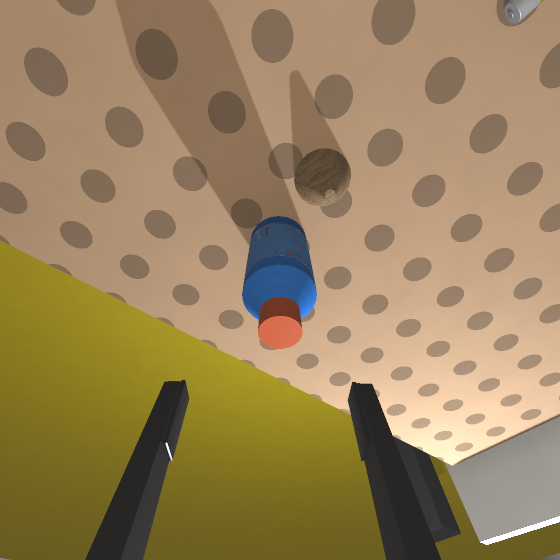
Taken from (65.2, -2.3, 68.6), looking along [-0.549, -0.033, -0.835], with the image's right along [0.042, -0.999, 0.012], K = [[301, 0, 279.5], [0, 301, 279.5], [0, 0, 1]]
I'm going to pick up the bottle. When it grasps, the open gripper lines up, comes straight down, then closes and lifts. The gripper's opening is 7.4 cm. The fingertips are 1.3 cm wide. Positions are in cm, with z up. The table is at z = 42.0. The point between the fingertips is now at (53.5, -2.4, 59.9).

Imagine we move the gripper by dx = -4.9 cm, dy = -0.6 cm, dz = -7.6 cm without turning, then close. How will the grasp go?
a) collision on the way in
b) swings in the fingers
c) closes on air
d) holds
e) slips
c

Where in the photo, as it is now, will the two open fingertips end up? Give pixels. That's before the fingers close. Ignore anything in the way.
(228, 344) and (326, 346)

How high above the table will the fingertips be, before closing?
10.3 cm
